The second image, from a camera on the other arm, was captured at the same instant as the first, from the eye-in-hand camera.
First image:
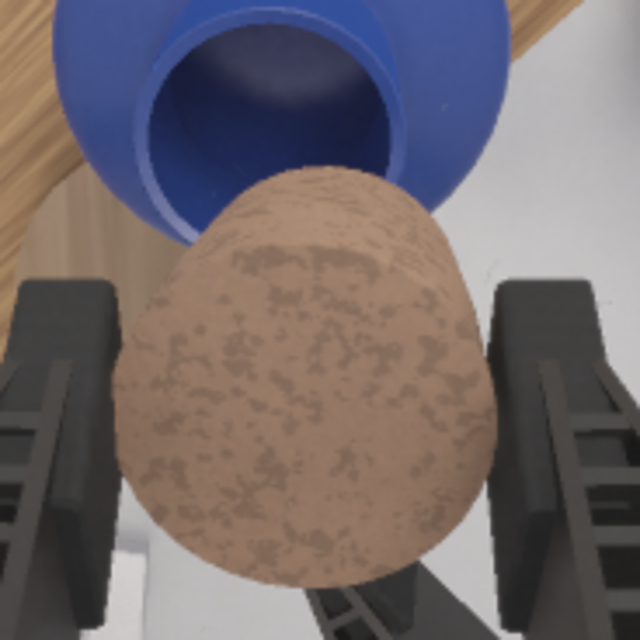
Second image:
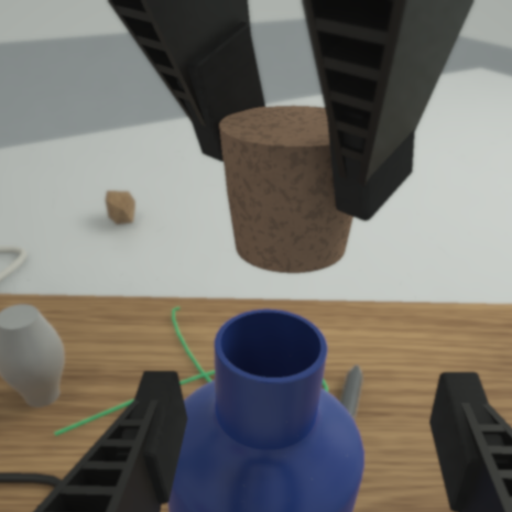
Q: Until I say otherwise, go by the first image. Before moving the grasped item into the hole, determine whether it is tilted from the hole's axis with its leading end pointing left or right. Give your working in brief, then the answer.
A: Leading end at (326, 294)
30 mm back along its center line: (301, 426)
If it were straight, that would be at (325, 431)
The difference has a component of 24.7 px left
At about 11.71 px/mm, that's 24.7 / 11.71 = 2.1 mm
Its rear end leans asin(2.1 / 30) = 4° that way, so its leading end points right
=> Right
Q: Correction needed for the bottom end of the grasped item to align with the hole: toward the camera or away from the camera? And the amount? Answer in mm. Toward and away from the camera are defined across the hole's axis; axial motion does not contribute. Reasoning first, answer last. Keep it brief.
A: The first image: leading end at (326, 294), hole at (269, 142)
The second image: leading end at (290, 246), hole at (270, 342)
Let g be the gap along the axis, d the offset away from the first image's camera, and s the offset to the right in the first image
s ≈ 7.8 mm
In the first image it looks 15.1 mm out along the axis: 0.29 g + 0.95 d - 0.07 s = 15.1
In the second image it looks 25.1 mm out along the axis: 0.76 g - 0.49 d - 0.43 s = 25.1
Solving: g = 40.2 mm, d = 4.2 mm
=> Toward, 4.2 mm
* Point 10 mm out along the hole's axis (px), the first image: (266, 165)
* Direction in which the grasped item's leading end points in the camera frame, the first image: [0.17, -0.29, 0.94]
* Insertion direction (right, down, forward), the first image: [0.10, -0.31, 0.95]
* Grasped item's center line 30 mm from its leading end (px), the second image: (294, 124)
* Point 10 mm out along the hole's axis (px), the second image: (272, 317)
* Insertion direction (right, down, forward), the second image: [-0.04, 0.77, 0.64]
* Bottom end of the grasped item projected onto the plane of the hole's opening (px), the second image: (280, 360)
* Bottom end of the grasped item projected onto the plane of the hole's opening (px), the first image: (326, 175)
